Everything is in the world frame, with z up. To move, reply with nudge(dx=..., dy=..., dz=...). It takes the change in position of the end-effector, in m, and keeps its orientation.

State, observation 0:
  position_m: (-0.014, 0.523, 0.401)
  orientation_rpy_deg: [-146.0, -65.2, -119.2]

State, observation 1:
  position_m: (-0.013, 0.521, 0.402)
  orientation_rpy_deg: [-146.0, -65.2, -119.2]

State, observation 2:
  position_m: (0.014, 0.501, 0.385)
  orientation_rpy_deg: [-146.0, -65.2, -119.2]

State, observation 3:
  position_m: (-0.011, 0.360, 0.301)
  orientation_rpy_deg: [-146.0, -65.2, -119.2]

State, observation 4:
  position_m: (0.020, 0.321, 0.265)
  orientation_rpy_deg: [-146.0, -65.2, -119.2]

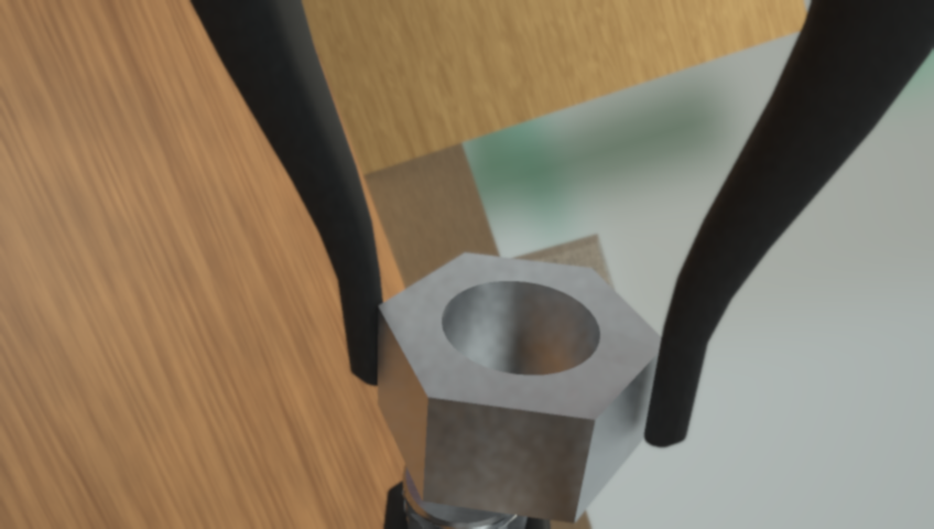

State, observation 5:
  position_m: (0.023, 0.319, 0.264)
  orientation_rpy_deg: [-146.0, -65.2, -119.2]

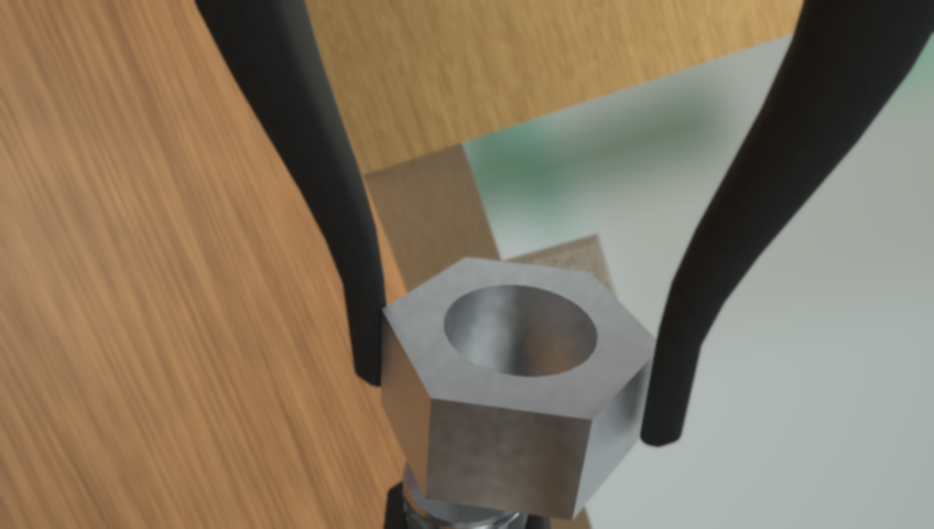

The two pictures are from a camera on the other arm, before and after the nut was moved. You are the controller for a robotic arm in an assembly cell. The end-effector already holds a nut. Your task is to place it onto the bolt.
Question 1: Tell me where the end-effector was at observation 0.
(-0.014, 0.523, 0.401)
